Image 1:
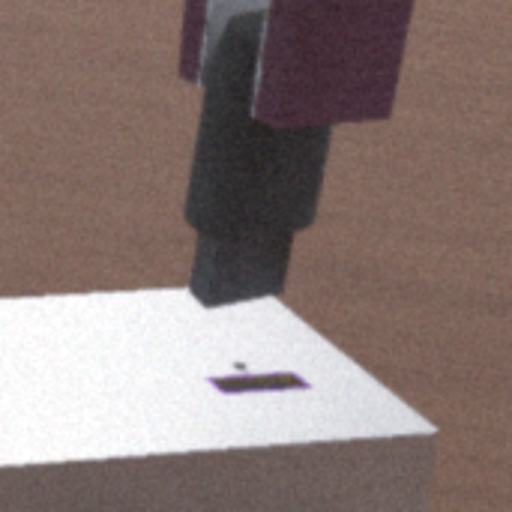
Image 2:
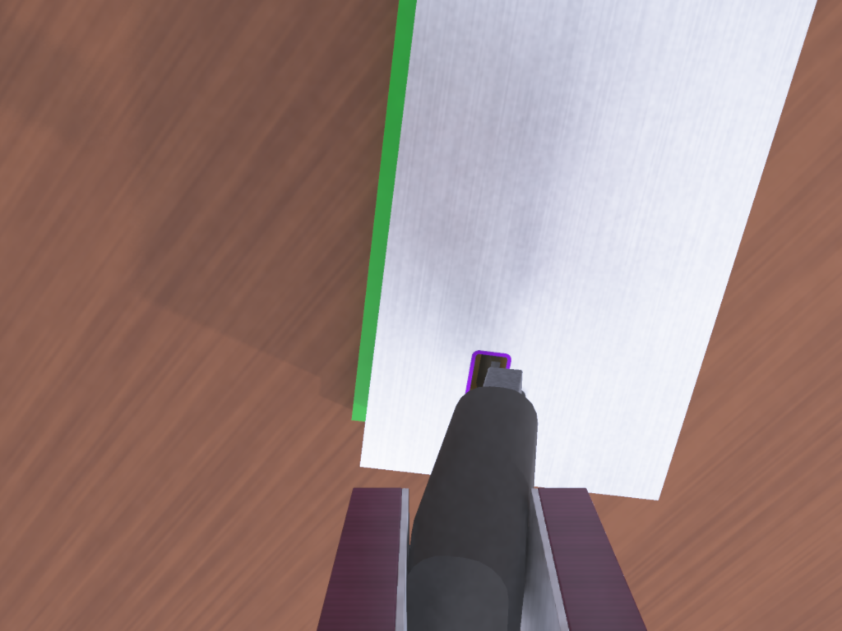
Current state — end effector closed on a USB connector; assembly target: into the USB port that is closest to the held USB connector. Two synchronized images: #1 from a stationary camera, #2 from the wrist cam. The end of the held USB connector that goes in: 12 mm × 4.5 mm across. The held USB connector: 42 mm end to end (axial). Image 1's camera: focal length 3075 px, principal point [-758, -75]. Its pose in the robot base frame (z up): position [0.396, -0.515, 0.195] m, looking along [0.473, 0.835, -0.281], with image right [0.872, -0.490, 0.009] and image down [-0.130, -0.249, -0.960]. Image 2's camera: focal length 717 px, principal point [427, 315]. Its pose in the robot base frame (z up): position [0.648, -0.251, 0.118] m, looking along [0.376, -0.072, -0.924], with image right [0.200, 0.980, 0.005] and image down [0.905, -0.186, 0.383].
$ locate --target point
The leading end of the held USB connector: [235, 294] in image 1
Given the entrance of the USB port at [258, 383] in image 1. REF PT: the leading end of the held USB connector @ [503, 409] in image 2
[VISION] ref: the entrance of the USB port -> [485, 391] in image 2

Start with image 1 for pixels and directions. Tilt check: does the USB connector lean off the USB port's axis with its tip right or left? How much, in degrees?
left, 3°
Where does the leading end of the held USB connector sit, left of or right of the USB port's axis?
left
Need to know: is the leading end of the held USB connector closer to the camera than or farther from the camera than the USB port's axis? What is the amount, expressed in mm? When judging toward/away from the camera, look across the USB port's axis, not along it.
closer, 2 mm
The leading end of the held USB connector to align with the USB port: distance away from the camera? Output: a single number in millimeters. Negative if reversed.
2
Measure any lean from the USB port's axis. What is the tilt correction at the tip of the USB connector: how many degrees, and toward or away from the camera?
12° toward the camera
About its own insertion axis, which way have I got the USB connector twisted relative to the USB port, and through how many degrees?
Counterclockwise, through 8 degrees.
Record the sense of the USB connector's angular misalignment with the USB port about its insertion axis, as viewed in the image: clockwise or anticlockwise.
anticlockwise
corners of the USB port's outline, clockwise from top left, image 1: [207, 378], [292, 372], [310, 387], [224, 393]
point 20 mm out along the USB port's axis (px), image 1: [274, 244]
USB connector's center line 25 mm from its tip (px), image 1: [264, 135]
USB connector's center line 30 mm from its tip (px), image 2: [474, 545]
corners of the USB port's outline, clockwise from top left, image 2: [476, 353], [508, 357], [493, 428], [463, 424]
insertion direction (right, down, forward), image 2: [0.00, -0.38, 0.92]
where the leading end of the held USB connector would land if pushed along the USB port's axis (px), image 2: [495, 366]
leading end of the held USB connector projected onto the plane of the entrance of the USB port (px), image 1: [225, 382]
